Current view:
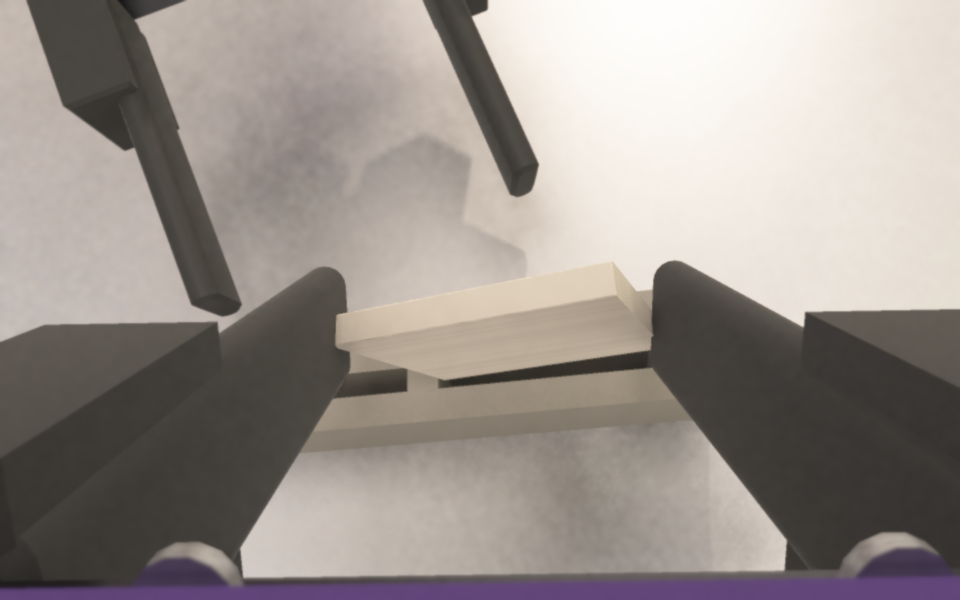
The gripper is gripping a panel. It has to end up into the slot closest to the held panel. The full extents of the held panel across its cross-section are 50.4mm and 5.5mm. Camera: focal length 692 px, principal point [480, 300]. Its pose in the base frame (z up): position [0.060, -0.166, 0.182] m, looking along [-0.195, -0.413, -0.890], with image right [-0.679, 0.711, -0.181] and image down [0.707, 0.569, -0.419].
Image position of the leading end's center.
[547, 352]
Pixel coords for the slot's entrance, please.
[542, 366]
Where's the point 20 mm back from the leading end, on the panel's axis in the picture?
[515, 335]
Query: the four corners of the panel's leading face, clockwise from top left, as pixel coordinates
[443, 356], [661, 321], [664, 347], [444, 380]
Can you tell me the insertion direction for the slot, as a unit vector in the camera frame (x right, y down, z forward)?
[0.18, 0.42, 0.89]
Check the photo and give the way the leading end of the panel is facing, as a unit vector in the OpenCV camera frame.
[0.40, 0.23, 0.89]
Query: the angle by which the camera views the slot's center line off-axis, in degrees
20.3°
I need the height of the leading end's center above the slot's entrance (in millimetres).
13.4 mm
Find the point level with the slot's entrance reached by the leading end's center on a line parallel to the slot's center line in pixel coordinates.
[552, 372]
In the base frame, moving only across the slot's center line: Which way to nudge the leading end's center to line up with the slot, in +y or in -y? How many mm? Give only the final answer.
-y, 2.9 mm
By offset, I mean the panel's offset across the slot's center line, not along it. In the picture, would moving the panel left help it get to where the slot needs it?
Yes
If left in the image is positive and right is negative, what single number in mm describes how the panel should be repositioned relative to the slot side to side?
+1.9 mm
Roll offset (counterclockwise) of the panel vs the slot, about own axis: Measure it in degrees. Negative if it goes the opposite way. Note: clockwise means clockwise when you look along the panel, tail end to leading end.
-1.1
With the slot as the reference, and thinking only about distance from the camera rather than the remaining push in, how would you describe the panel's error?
Closer to the camera than the target
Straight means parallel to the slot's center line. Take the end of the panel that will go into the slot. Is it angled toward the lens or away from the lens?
Away from the lens
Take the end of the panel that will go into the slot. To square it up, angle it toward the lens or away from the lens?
Toward the lens
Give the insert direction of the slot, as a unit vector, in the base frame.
[0.00, 0.00, -1.00]
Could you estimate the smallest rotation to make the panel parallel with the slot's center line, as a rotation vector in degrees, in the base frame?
[-3, -16, 0]
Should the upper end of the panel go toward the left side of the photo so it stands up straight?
No
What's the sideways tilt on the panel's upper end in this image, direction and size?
Left, 14.9°
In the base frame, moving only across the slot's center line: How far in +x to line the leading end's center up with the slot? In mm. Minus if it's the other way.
0.4
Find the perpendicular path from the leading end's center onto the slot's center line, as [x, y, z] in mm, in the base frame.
[0.4, -2.9, 0.0]
